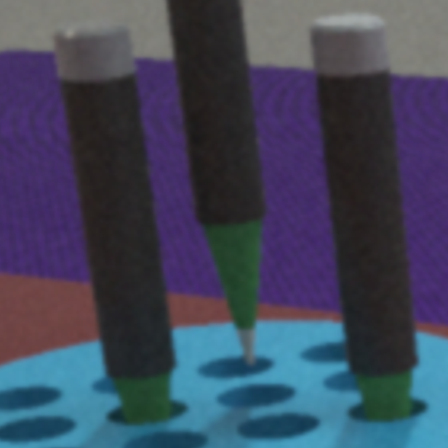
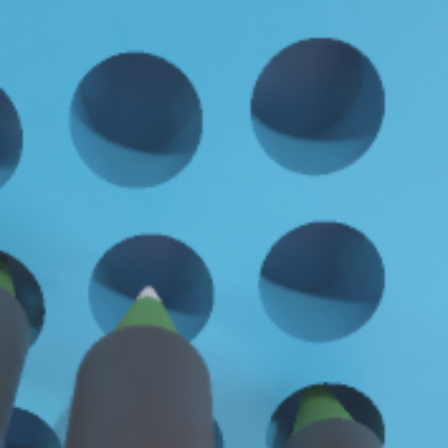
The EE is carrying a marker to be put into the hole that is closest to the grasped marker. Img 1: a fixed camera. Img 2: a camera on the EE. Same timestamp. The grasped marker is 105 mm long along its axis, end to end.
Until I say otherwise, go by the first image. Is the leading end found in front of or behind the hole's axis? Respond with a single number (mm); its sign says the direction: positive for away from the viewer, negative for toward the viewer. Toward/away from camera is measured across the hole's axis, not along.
3
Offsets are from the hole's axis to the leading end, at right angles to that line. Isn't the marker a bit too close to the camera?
No
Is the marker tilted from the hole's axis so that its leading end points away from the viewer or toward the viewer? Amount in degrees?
0.0 degrees
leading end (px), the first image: x=250, y=363
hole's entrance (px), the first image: x=256, y=395
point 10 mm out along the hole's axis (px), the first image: x=250, y=352
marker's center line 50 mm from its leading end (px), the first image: x=221, y=136
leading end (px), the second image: x=148, y=292
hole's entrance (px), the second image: x=151, y=295
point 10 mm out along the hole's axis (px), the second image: x=150, y=320
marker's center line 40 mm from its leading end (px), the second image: x=141, y=416
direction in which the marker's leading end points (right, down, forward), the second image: [0.00, -0.48, 0.88]
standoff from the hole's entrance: 7 mm
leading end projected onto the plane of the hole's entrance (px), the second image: x=149, y=276
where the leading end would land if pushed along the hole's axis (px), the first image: x=253, y=392
